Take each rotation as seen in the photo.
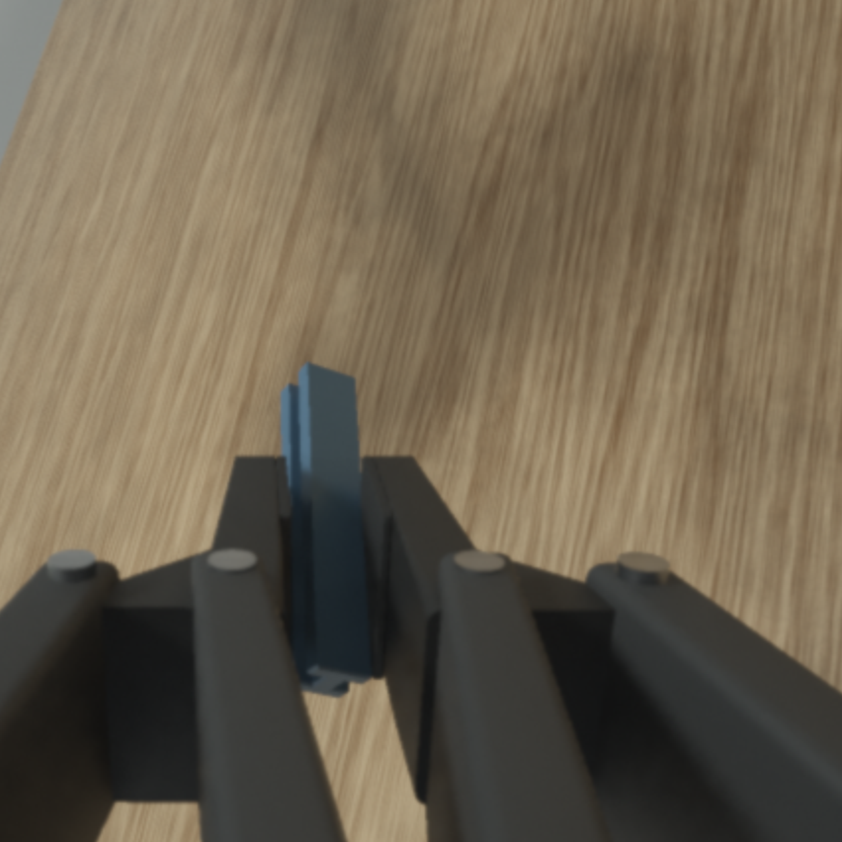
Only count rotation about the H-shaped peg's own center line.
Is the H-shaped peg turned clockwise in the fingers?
Yes
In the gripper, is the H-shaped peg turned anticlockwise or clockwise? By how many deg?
27.1° clockwise
